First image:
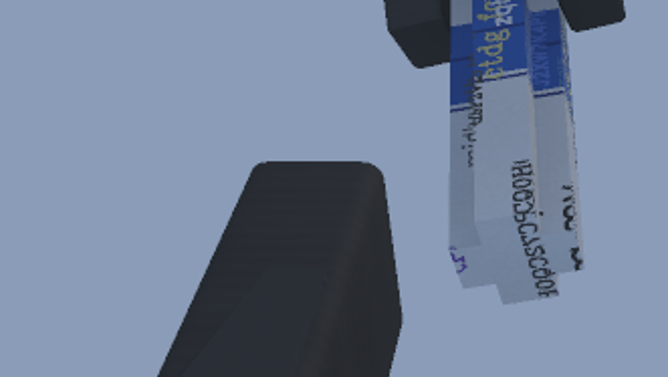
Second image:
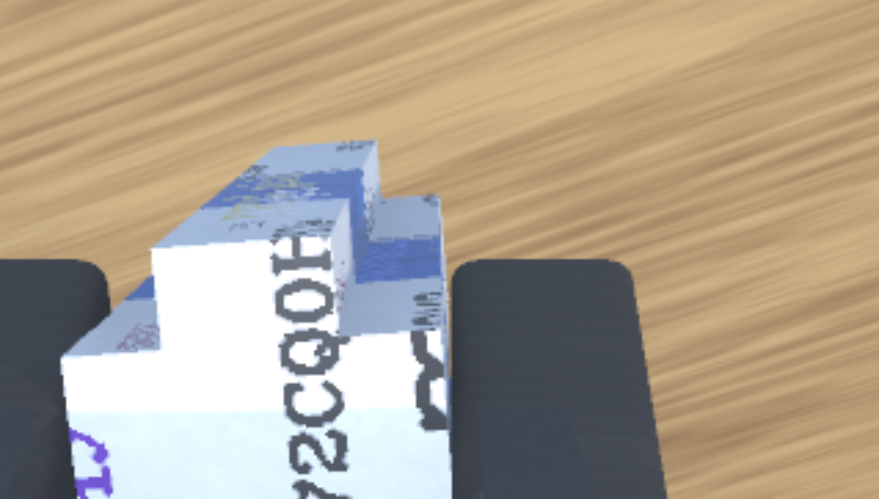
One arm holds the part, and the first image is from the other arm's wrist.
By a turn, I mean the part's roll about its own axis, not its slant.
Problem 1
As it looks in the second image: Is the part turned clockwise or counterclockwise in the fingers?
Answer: counterclockwise
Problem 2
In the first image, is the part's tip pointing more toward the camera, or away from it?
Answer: toward
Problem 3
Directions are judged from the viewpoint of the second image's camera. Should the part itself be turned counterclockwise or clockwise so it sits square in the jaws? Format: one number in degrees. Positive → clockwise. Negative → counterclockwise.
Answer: 4
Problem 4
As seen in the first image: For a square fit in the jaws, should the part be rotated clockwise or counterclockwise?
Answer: counterclockwise
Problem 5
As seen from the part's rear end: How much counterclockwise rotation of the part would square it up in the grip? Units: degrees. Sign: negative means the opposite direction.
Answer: -4
